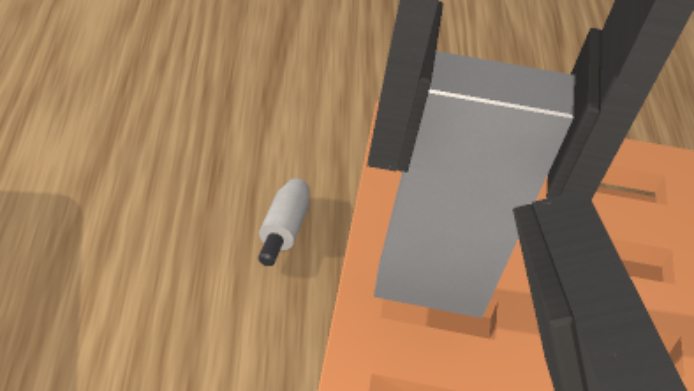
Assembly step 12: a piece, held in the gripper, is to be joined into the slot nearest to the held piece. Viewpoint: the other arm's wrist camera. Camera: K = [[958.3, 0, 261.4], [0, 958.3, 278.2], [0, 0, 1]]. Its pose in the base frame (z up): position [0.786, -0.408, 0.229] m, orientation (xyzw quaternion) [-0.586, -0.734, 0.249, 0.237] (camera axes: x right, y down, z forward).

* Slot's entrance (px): (439, 309)
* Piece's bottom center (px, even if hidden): (429, 289)
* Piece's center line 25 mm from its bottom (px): (448, 235)
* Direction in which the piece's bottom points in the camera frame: [-0.04, 0.54, 0.84]
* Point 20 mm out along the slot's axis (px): (455, 260)
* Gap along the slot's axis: 4.4 mm
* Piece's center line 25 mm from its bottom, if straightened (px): (448, 225)
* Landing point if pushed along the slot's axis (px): (426, 300)

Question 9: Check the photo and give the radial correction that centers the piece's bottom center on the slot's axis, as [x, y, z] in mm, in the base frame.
[2.2, 3.8, 0.0]

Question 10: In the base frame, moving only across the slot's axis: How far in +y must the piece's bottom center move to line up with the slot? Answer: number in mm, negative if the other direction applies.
3.8

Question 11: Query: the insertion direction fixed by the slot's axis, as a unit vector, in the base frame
[0.00, 0.00, -1.00]

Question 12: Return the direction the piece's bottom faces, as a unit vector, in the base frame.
[-0.13, -0.01, -0.99]

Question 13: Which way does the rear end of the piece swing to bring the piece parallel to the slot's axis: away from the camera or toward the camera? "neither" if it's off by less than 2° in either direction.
Away

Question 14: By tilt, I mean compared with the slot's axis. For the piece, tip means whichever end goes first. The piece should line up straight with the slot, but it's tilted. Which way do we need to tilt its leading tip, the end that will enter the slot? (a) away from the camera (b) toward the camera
b

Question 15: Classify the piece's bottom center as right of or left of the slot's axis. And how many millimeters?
4.0 mm left

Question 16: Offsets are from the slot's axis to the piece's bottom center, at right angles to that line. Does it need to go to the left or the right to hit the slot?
right
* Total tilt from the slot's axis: 7°
